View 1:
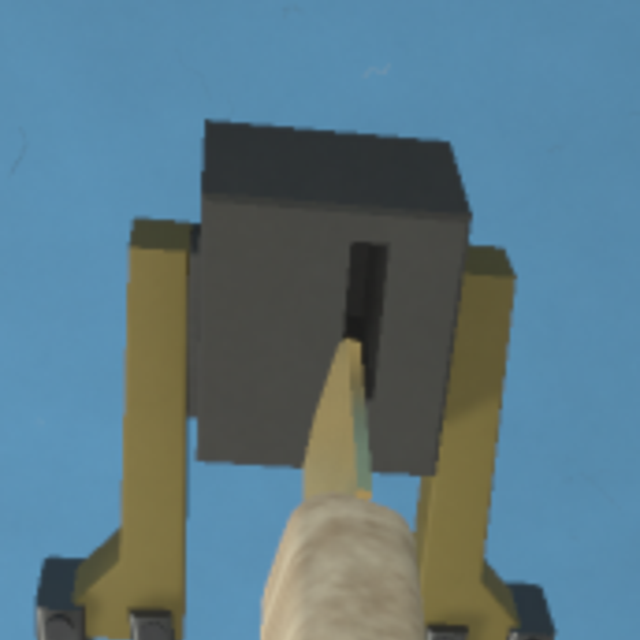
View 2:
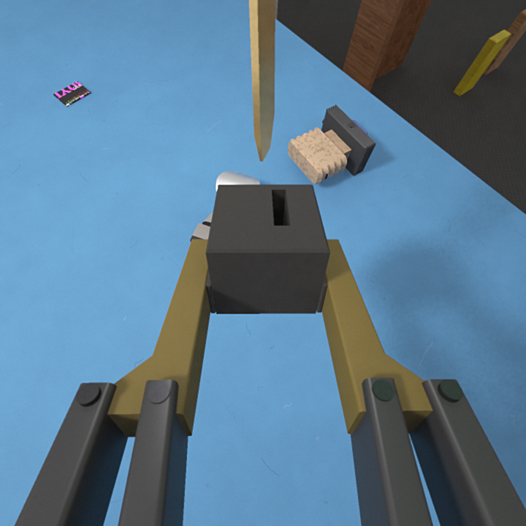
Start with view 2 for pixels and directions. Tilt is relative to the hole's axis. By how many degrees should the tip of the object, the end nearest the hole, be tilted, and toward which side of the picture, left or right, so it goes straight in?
2° to the left
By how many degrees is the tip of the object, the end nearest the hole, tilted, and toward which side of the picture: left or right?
2° to the right
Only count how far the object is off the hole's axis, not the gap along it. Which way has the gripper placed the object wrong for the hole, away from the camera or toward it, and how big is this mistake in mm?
Toward the camera, 1 mm.
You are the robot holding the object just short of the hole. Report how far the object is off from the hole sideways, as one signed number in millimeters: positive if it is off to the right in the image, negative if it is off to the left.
-5 mm
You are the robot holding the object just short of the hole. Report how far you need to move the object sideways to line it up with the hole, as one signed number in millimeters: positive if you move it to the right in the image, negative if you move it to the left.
+5 mm
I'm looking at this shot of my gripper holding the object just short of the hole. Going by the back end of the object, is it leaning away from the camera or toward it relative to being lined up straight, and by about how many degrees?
Away from the camera, 2°
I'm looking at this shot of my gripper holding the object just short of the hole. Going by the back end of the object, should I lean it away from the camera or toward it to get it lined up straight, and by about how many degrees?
Toward the camera, 2°
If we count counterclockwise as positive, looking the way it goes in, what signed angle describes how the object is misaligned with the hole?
-14°
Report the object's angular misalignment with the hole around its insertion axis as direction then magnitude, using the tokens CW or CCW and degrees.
CW 14
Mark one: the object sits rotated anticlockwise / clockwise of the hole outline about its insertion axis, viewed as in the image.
clockwise
